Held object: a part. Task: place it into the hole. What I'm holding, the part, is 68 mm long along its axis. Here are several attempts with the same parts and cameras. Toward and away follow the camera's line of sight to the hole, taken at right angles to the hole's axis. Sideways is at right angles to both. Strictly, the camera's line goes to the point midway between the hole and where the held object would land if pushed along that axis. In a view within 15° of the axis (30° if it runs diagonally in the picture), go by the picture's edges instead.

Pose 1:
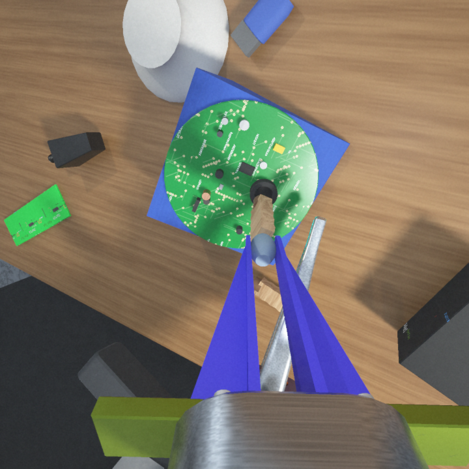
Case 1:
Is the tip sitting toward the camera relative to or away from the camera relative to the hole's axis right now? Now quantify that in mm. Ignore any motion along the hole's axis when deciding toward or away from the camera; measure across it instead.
Away, 1.6 mm
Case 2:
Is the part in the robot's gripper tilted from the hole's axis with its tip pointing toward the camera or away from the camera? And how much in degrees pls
Toward, 4°
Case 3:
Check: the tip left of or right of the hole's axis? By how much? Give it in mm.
Left, 2.5 mm
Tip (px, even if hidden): (261, 201)

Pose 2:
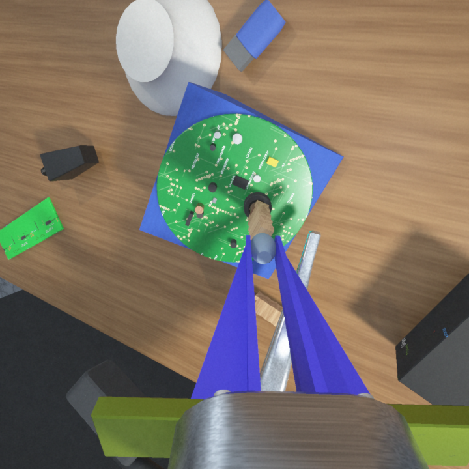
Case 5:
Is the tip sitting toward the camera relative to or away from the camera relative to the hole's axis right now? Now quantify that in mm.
0.0 mm
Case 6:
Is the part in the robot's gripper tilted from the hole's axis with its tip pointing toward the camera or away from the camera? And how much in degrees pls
0°
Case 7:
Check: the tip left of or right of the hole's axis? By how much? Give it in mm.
0.0 mm
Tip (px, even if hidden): (257, 208)

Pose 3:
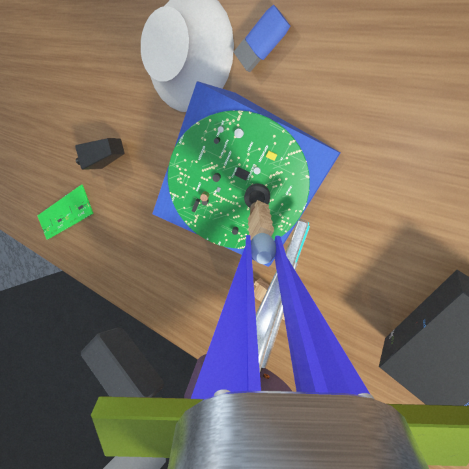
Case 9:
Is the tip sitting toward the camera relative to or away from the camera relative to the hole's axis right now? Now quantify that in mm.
Toward, 0.4 mm
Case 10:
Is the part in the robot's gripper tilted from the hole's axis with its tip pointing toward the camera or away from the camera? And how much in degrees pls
Away, 1°
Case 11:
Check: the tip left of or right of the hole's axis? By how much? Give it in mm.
Right, 2.0 mm
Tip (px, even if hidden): (257, 208)

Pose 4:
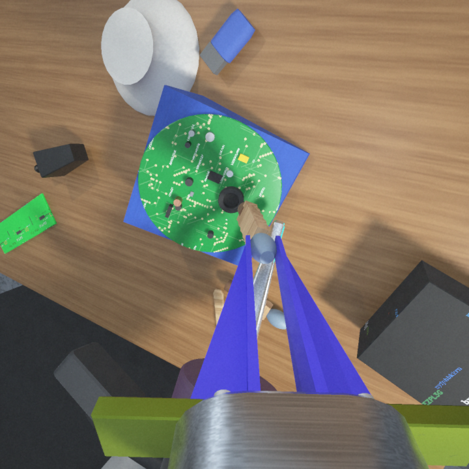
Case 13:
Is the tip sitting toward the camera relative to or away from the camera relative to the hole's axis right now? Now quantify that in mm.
Toward, 2.5 mm
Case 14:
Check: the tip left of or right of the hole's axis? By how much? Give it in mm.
Right, 11.0 mm
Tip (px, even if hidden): (245, 208)

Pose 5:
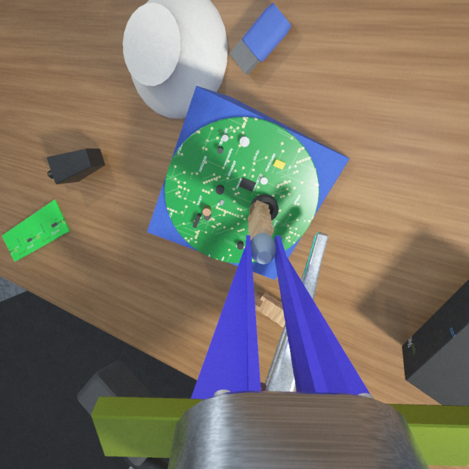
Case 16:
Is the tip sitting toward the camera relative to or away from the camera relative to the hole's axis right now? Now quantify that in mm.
Toward, 3.0 mm
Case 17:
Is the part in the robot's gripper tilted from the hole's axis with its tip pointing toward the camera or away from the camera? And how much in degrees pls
0°
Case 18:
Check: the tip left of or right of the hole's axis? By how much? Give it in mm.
Left, 5.1 mm
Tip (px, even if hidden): (257, 208)

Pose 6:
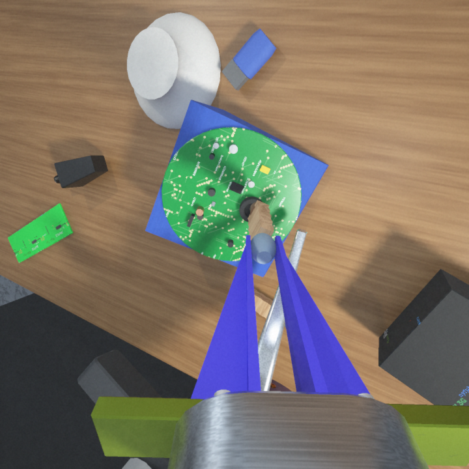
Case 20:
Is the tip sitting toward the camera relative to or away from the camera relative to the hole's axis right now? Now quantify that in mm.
Toward, 10.4 mm
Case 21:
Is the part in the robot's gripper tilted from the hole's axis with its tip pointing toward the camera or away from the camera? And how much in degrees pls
Toward, 2°
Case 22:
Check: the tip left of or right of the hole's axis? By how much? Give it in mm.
Right, 4.6 mm
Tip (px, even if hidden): (257, 208)

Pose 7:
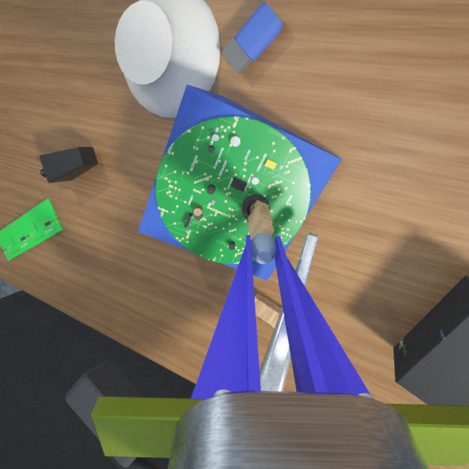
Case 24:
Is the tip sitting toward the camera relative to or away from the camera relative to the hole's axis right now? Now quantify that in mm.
Toward, 1.4 mm
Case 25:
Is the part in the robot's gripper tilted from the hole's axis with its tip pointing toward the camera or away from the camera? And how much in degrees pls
0°
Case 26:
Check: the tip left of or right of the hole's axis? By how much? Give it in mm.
Right, 1.4 mm
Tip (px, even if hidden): (257, 208)

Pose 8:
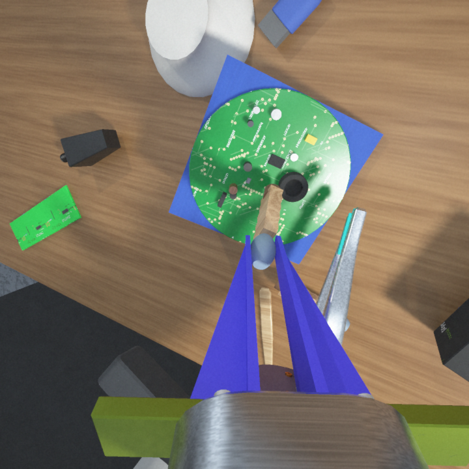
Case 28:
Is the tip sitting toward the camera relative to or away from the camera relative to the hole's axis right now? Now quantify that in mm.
Toward, 6.4 mm
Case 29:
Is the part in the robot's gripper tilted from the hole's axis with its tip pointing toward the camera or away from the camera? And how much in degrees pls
Toward, 13°
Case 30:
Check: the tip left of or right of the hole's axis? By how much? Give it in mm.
Left, 14.1 mm
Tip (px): (272, 190)
